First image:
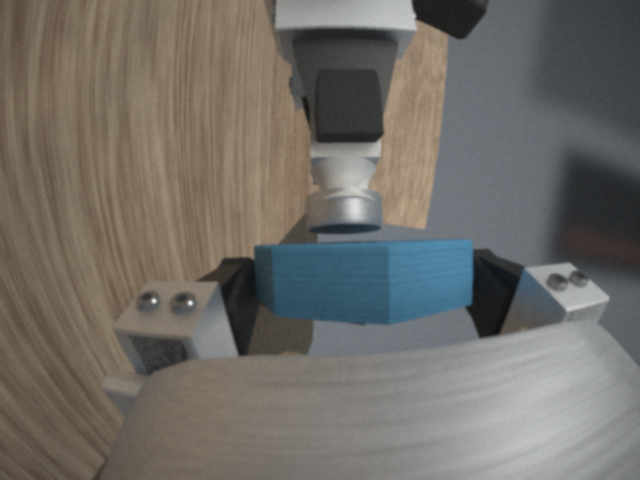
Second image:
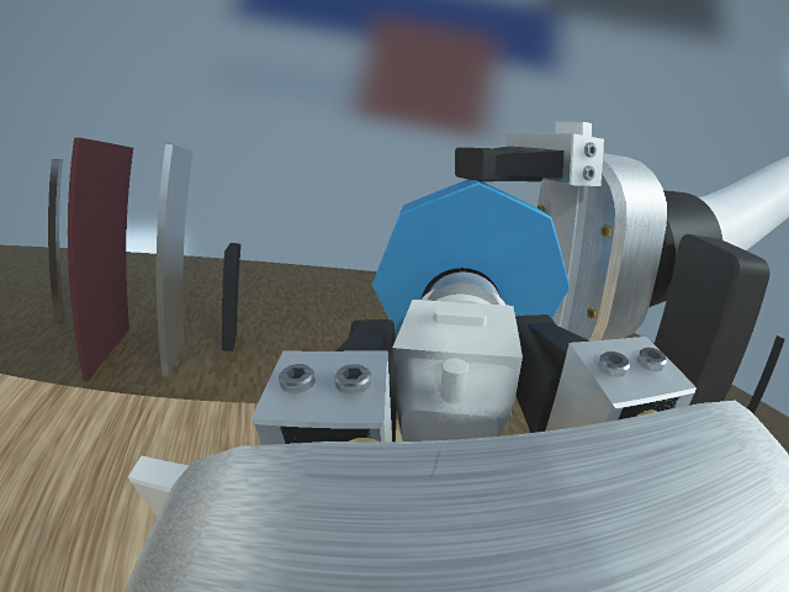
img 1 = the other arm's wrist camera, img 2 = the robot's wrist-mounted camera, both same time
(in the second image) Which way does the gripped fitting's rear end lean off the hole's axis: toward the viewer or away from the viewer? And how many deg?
toward, 1.7°
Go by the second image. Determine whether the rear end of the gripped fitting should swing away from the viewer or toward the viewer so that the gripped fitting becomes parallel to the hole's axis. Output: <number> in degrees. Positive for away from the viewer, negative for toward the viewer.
1.7
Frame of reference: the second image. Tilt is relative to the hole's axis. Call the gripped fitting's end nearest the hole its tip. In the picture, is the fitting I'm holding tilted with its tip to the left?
No
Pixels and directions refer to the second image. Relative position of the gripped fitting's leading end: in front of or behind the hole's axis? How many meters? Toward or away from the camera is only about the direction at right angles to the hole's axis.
in front, 0.0017 m
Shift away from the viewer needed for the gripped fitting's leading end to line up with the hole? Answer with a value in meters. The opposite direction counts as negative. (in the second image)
0.0017
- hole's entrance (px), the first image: (339, 242)
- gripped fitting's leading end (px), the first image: (345, 229)
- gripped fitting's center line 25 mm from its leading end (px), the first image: (342, 155)
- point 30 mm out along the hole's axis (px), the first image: (336, 150)
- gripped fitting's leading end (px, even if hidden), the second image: (463, 306)
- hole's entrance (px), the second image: (460, 306)
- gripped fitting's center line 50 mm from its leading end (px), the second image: (451, 412)
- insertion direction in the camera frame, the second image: [0.08, -0.41, 0.91]
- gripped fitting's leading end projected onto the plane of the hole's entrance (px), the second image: (462, 301)
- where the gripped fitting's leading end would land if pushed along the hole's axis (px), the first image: (345, 242)
